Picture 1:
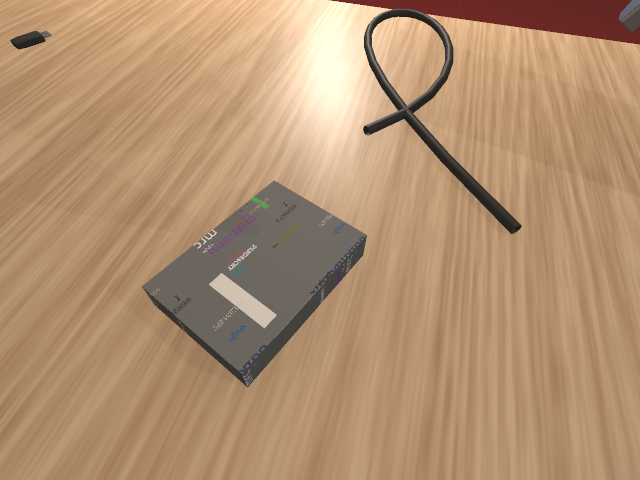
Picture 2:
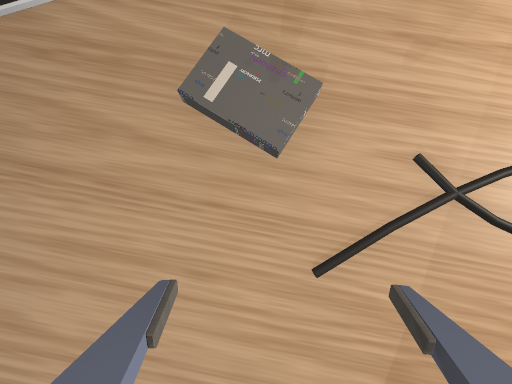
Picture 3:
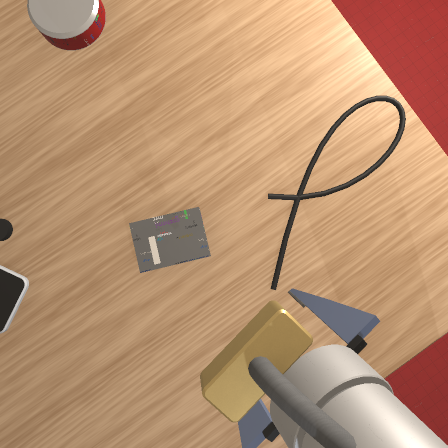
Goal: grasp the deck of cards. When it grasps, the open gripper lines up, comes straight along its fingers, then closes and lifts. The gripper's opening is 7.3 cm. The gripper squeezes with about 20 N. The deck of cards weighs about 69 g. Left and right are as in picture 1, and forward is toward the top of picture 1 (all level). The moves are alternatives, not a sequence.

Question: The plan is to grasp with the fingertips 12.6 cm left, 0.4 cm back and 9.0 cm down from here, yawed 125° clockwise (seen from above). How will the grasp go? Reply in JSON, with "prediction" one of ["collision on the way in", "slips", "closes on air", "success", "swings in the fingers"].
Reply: {"prediction": "success"}

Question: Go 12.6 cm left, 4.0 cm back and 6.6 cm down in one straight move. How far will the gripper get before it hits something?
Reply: All the way

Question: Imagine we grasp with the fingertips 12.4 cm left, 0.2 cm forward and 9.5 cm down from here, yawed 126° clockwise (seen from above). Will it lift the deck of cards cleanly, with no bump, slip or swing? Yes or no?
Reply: Yes

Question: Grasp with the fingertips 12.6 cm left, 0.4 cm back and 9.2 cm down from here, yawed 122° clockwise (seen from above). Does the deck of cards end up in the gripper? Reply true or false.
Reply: true

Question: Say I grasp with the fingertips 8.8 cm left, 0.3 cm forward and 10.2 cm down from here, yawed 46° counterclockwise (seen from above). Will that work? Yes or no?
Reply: No

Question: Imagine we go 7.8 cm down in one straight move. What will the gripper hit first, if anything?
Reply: Nothing

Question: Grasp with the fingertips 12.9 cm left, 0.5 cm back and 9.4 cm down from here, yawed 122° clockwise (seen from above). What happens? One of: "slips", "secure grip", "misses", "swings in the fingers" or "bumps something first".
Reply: secure grip

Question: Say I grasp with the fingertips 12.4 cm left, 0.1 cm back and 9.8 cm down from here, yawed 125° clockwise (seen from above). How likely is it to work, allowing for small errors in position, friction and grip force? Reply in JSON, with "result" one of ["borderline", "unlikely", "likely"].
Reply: {"result": "likely"}

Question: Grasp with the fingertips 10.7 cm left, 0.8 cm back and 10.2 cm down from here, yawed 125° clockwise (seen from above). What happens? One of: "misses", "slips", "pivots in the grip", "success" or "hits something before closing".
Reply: hits something before closing
